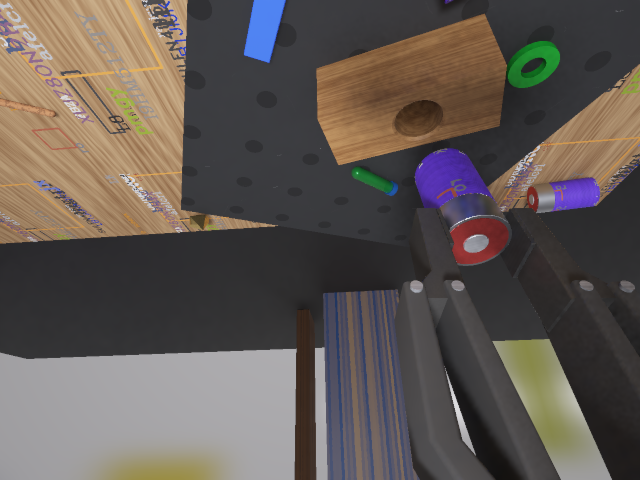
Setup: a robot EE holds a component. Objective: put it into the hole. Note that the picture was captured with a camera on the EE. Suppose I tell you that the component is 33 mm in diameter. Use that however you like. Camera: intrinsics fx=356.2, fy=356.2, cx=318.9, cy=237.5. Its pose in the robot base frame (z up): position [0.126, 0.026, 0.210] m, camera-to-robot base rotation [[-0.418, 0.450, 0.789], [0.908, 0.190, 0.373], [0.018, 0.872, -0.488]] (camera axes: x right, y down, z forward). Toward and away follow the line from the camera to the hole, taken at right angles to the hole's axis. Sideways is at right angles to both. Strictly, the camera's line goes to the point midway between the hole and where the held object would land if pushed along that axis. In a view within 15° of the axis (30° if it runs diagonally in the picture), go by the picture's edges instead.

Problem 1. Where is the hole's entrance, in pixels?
(418, 121)

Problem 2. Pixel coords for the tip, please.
(442, 173)

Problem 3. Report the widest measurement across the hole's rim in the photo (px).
51 px

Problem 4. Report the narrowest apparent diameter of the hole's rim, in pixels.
34 px

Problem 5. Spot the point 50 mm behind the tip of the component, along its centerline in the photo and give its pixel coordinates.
(468, 227)

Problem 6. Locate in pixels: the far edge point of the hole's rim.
(422, 137)

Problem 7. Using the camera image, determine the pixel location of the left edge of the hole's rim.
(395, 129)

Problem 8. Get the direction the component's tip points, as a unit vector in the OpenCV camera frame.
[0.00, -0.67, 0.74]

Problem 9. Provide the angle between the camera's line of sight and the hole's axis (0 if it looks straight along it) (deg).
45 deg

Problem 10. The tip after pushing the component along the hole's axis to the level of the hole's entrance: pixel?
(426, 105)

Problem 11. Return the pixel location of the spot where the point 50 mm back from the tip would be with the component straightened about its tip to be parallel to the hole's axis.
(460, 246)

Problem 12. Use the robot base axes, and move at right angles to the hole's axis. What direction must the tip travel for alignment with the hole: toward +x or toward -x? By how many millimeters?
+x, 13.3 mm

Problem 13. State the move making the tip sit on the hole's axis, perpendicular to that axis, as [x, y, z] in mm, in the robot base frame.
[13.3, 4.2, 0.0]

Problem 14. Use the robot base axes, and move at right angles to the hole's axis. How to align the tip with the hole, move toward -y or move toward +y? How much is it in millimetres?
+y, 4.2 mm

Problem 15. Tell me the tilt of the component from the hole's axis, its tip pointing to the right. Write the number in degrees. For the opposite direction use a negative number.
-6

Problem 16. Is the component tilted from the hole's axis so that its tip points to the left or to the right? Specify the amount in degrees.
Left, 6 deg

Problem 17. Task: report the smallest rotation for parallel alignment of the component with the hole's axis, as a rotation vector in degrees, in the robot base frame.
[-9, 16, 0]

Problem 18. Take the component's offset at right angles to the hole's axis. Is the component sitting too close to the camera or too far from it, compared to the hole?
Too close

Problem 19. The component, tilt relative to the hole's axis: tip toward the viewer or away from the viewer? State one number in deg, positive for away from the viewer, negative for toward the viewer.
17
